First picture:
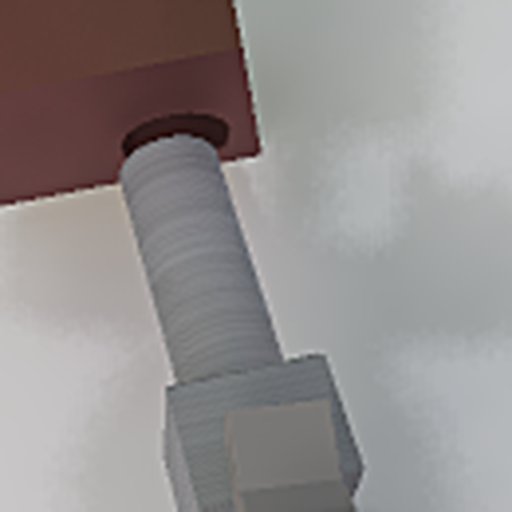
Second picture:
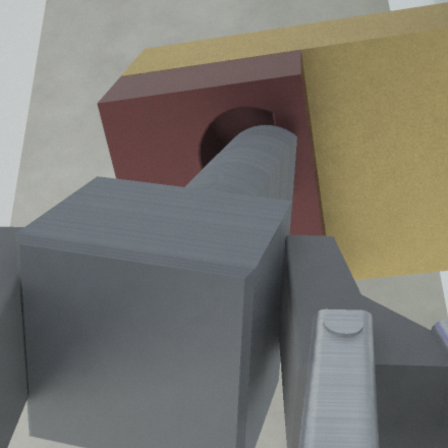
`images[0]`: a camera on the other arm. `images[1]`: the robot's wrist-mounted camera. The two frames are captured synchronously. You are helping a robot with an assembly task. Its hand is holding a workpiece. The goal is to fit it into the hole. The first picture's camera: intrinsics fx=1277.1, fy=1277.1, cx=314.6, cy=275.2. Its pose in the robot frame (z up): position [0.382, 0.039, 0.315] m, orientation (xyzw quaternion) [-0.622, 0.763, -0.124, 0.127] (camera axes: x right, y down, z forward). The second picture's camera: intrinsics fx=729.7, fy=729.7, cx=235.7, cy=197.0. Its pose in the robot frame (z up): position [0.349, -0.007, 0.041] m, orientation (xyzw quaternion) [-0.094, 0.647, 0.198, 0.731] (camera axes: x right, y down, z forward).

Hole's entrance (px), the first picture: (176, 141)
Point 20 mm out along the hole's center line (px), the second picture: (242, 188)
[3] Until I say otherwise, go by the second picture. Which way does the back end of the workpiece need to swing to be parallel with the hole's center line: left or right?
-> Right
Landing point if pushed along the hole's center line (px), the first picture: (166, 152)
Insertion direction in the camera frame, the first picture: [-0.19, -0.92, 0.35]
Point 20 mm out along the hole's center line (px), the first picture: (191, 223)
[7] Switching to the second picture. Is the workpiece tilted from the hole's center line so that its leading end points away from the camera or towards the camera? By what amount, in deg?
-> Away, 4°
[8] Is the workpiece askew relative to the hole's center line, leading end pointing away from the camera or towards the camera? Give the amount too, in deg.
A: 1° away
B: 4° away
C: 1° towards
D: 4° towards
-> B
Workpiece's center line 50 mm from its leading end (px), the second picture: (208, 254)
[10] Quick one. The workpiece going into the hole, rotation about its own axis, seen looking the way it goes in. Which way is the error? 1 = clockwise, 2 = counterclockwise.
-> 1
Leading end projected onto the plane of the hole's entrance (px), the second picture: (268, 165)
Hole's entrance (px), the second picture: (249, 155)
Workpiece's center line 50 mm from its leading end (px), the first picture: (227, 361)
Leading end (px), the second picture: (267, 171)
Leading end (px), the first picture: (168, 168)
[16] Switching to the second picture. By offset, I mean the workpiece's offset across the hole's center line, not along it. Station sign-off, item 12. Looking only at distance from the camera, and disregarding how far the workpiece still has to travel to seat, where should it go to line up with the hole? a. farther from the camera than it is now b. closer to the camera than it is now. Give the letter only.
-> b
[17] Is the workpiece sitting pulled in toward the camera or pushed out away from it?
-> Pushed out away from the camera, 2 mm.
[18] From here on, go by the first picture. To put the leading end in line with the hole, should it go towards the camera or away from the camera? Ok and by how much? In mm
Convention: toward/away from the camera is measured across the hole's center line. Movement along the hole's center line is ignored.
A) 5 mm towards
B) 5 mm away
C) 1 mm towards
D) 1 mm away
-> A
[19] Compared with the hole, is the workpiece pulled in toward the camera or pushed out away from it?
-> Pushed out
